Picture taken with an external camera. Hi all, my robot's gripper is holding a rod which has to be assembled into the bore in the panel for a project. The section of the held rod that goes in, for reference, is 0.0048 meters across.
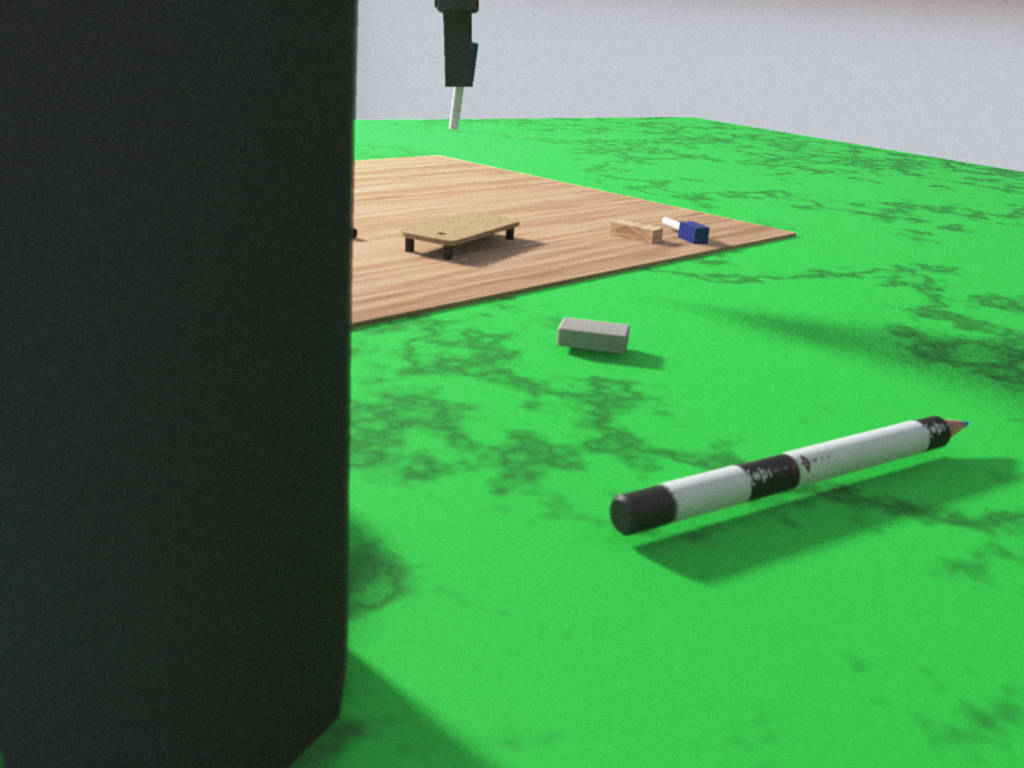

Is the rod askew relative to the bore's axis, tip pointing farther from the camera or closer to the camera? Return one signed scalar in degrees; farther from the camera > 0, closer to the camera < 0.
3
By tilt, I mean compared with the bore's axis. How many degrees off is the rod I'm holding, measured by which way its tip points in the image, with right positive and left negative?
-5°
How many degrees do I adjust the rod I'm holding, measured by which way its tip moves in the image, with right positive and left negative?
5°
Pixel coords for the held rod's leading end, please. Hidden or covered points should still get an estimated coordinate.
[453, 128]
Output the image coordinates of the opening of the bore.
[442, 233]
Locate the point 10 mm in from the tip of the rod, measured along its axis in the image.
[456, 108]
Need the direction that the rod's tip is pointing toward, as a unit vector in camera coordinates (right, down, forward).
[-0.16, 0.90, 0.40]
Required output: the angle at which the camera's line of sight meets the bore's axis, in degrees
78
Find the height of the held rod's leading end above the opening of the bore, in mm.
53.6
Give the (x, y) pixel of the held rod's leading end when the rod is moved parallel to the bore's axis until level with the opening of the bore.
[449, 234]
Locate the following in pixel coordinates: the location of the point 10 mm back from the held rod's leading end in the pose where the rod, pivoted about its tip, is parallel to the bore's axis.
[454, 108]
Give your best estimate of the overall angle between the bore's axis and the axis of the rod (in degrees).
6
